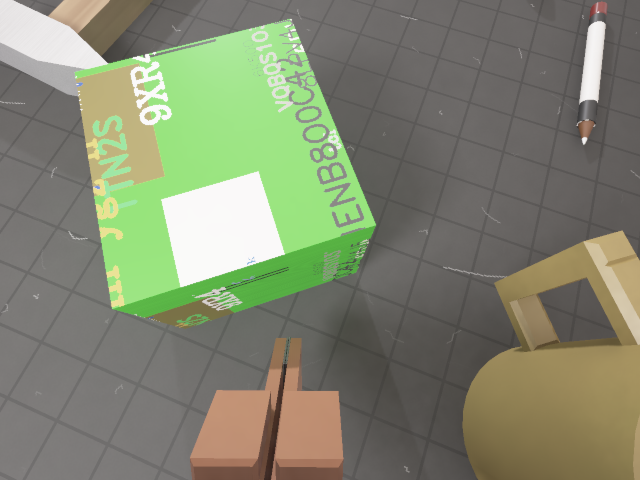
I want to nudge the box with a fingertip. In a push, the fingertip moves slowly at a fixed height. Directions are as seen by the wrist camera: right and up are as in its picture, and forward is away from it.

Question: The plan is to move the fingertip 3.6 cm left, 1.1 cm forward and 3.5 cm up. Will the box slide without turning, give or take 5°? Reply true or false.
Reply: false

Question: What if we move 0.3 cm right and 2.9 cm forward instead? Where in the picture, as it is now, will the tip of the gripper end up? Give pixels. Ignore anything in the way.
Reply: (301, 340)
